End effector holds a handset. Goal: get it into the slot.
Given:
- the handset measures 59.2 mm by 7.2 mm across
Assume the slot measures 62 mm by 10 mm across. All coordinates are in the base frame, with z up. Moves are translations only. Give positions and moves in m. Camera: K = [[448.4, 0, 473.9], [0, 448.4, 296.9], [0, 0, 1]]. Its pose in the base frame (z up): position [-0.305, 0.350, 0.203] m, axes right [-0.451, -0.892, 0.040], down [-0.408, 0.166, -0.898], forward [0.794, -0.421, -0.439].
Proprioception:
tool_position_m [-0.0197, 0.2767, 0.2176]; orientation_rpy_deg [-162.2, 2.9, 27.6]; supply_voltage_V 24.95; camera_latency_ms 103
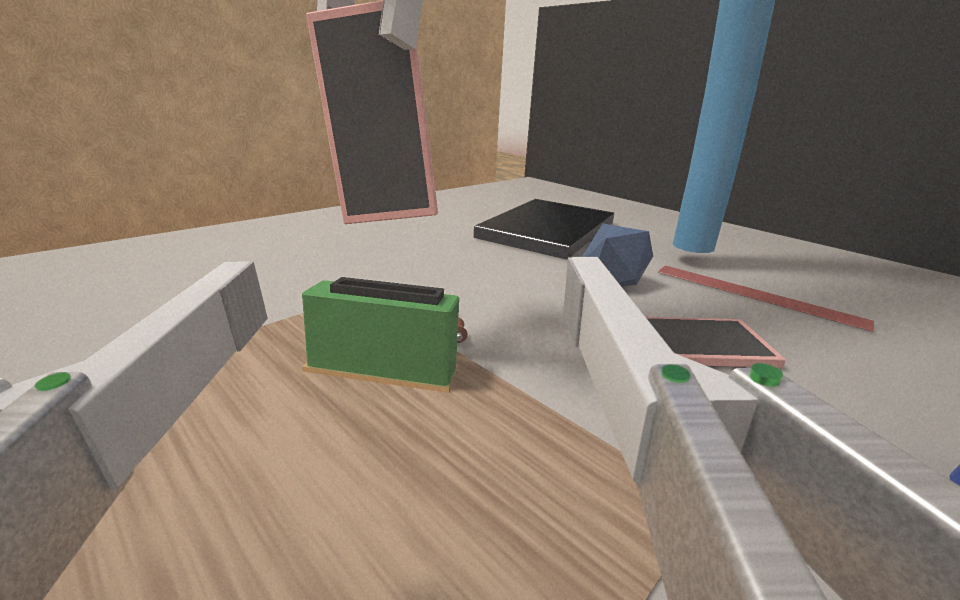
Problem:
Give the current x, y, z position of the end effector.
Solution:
[-0.0197, 0.2767, 0.2176]
